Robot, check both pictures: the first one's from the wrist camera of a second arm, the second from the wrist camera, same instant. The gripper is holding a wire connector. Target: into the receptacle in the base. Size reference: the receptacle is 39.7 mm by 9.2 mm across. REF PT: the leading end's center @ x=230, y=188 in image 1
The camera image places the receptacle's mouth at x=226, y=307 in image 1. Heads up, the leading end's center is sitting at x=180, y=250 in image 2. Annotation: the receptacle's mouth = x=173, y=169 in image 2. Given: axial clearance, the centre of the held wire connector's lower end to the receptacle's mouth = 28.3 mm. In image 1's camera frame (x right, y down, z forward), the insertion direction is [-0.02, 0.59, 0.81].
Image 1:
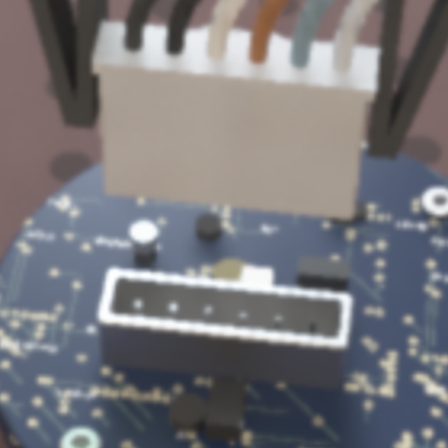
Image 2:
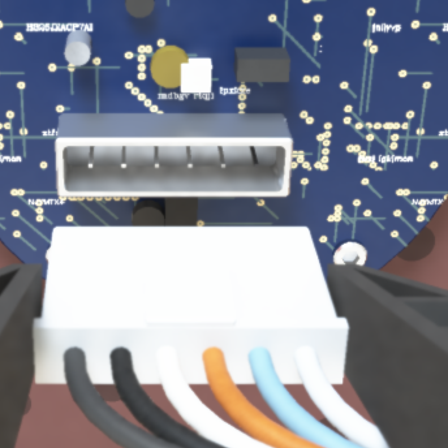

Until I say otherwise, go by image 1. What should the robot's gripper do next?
It's lined up and straight, so guide it straight in.
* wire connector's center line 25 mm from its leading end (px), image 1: x=236, y=65
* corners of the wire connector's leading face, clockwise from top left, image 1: x=111, y=156, x=357, y=181, x=353, y=221, x=103, y=195
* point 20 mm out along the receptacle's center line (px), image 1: x=229, y=225
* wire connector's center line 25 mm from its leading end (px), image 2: x=188, y=347
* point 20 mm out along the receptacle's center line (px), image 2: x=178, y=223
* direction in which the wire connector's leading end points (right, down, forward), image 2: [0.00, -0.44, 0.90]
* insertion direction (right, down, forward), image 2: [0.00, -0.44, 0.90]
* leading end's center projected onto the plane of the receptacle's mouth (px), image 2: x=173, y=169
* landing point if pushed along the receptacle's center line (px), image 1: x=225, y=307
